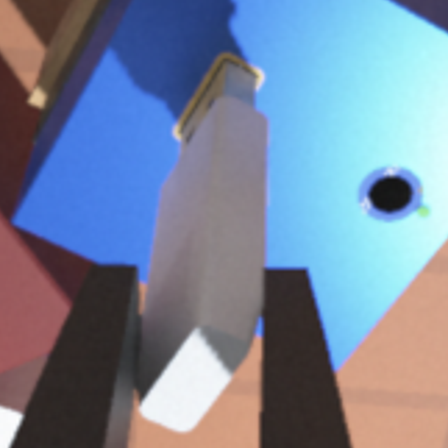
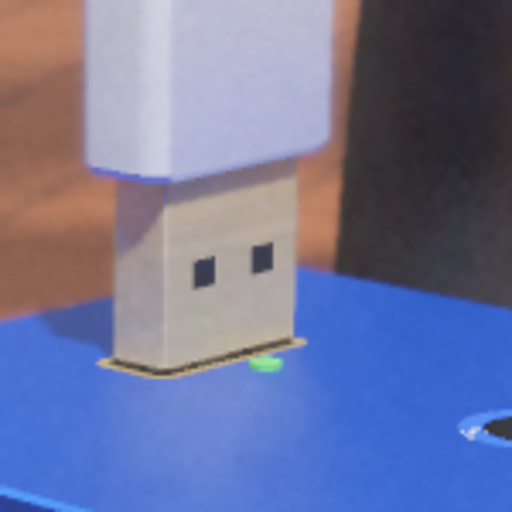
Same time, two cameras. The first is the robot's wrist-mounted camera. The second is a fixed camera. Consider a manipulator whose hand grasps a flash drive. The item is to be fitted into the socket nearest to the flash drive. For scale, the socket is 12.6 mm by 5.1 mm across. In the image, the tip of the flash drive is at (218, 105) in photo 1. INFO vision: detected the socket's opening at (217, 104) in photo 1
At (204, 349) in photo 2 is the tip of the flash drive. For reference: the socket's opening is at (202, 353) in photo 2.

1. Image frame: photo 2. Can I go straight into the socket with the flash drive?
Yes. It's lined up and straight, so slide it straight in.
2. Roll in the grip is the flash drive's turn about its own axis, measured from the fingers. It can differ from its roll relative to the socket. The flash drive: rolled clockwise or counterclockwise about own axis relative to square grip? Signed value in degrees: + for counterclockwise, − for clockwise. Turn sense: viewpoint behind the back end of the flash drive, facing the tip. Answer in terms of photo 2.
-29
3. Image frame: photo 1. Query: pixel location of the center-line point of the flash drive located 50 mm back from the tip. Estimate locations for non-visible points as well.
(195, 367)
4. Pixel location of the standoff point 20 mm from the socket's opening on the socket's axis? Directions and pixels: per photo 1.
(210, 190)
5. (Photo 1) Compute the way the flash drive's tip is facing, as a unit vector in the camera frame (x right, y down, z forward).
[0.02, -0.63, 0.78]
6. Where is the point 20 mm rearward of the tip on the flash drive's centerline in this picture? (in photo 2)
(209, 28)
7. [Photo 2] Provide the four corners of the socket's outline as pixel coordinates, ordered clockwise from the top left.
(103, 363), (240, 329), (300, 342), (162, 377)
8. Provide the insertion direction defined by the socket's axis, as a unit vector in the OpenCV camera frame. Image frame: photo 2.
[0.02, 0.93, 0.36]
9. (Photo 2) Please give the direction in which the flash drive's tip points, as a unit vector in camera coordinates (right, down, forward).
[0.03, 0.93, 0.37]
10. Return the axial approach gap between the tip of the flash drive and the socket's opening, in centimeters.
0.02 cm
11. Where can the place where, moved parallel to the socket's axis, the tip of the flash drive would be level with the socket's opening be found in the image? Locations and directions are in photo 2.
(204, 353)
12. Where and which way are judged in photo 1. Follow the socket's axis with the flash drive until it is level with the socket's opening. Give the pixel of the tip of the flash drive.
(218, 104)
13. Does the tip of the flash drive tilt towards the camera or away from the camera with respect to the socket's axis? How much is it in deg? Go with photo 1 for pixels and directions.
Towards, 1 degree
